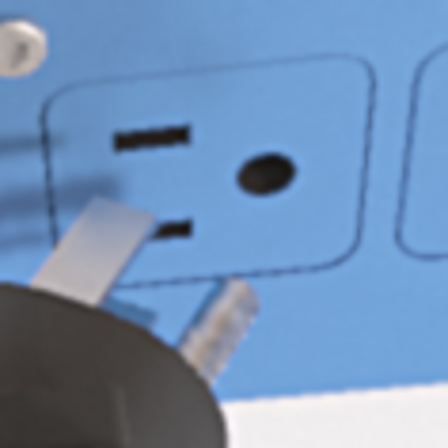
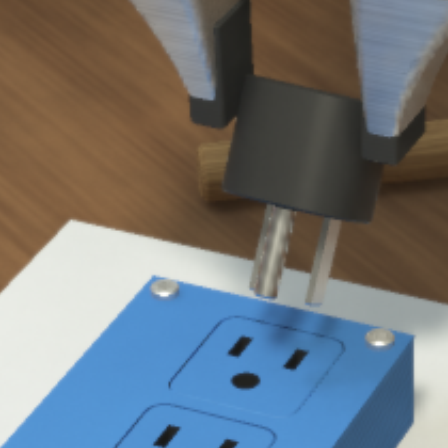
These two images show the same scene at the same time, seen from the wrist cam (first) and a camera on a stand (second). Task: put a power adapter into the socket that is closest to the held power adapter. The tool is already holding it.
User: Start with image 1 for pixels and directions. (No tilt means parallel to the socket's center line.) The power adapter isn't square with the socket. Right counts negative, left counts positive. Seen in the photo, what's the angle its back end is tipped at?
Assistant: 31°

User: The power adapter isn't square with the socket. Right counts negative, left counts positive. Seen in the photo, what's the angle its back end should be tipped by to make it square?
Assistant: -31°

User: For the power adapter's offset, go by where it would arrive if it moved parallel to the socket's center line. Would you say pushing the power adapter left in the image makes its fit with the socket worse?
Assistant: Yes

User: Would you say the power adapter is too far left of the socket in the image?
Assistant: Yes

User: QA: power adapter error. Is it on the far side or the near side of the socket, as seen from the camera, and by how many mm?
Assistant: Near side, 3.0 mm

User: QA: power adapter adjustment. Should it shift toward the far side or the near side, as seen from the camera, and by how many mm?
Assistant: Far side, 3.0 mm

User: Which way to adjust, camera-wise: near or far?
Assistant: Far.
